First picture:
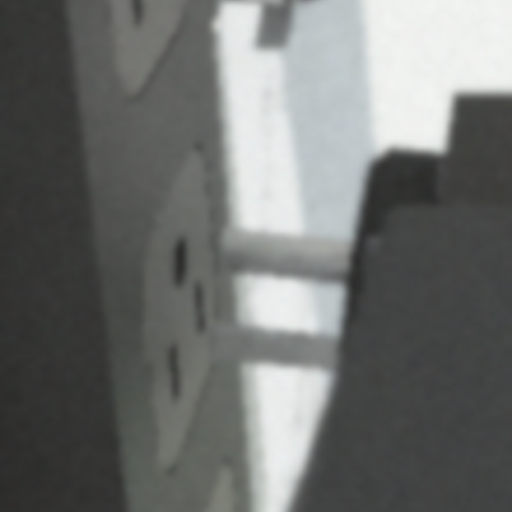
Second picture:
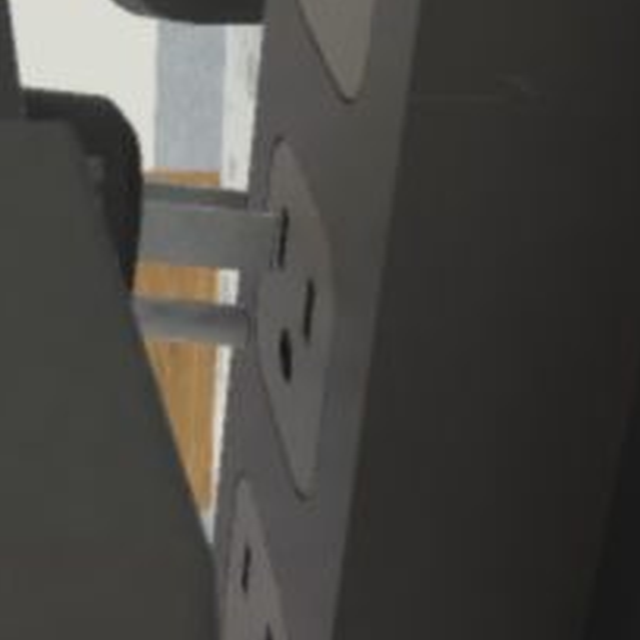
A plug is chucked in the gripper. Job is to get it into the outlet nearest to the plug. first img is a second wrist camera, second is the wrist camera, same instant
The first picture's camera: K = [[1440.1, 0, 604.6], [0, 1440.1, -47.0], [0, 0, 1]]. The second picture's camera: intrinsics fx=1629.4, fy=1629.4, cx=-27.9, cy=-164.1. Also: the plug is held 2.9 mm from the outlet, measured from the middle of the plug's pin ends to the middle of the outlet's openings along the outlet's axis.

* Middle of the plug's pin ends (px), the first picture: [220, 273]
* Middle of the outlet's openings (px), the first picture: [184, 303]
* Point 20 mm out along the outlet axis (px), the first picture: [351, 304]
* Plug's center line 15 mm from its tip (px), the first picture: [341, 286]
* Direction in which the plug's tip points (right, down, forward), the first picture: [-0.99, -0.13, -0.08]
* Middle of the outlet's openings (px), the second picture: [290, 312]
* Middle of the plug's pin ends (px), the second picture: [253, 275]
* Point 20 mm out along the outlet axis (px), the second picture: [110, 312]
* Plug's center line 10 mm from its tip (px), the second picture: [167, 266]
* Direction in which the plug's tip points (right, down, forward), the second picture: [0.99, 0.13, 0.09]
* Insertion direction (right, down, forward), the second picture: [1.00, 0.01, 0.04]
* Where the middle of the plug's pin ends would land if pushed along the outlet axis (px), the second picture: [278, 275]
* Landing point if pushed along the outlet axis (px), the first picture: [196, 273]
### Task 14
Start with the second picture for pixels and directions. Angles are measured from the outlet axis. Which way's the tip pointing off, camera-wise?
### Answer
Away from the camera.
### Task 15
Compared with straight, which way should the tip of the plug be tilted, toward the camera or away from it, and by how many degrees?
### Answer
Toward the camera, 4°
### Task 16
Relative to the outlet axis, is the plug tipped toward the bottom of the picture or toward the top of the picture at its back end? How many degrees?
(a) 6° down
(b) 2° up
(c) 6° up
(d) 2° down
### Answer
c
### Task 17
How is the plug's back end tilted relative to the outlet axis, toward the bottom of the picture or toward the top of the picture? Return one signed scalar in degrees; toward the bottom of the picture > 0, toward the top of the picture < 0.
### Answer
-6
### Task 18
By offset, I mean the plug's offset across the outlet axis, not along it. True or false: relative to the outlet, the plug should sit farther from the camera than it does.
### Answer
False
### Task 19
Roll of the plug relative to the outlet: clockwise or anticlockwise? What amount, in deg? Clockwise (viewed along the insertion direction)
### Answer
Anticlockwise, 22°
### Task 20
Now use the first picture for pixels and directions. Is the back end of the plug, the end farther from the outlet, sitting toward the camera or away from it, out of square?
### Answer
Away from it
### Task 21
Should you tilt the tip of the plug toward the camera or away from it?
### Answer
away
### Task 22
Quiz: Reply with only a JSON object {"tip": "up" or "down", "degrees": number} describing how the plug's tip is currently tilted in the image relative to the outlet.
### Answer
{"tip": "up", "degrees": 6}
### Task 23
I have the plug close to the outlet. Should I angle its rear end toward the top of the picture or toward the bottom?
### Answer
Top
